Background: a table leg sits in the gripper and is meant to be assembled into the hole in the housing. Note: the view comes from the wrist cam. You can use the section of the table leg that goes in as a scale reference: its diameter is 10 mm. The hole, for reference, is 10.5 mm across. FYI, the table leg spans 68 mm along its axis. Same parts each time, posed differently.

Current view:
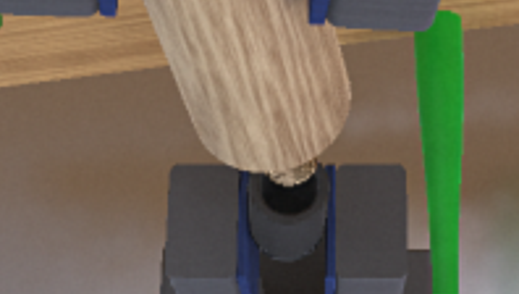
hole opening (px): [289, 185]

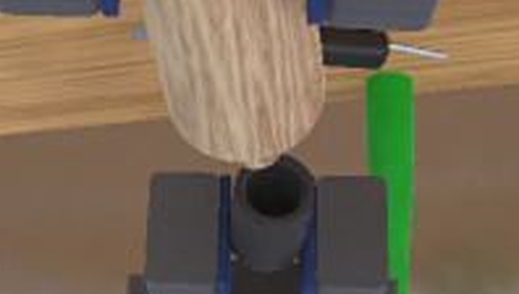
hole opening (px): [274, 188]

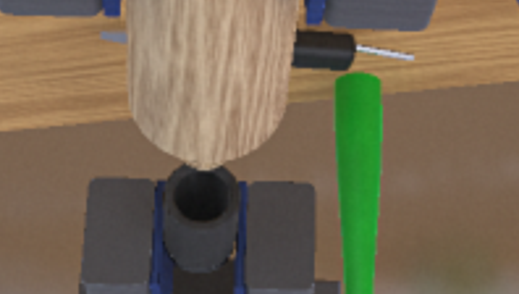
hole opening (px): [201, 194]

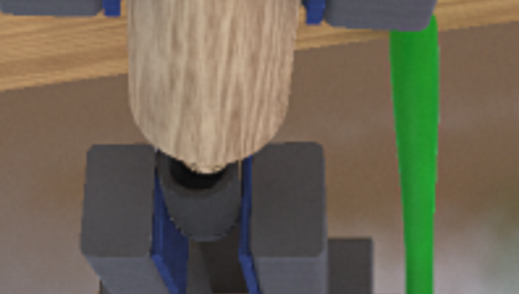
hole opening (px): [197, 161]

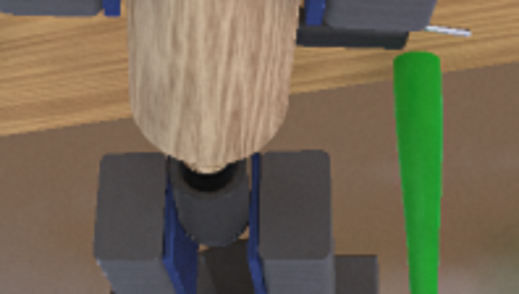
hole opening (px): [207, 164]

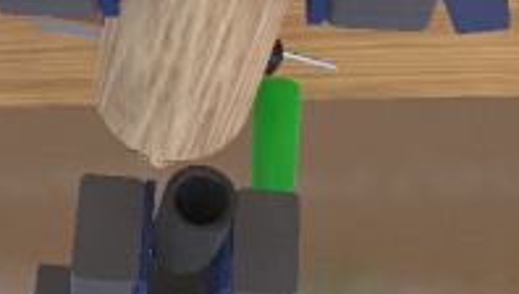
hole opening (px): [201, 199]

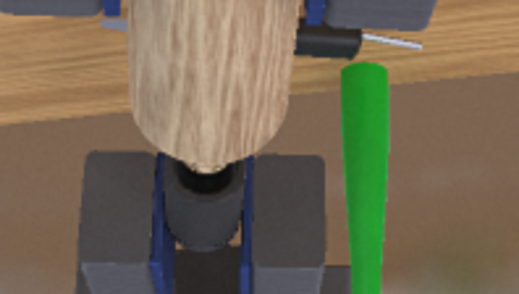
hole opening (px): [205, 165]

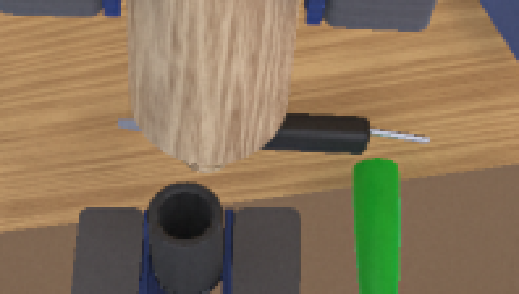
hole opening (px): [184, 213]
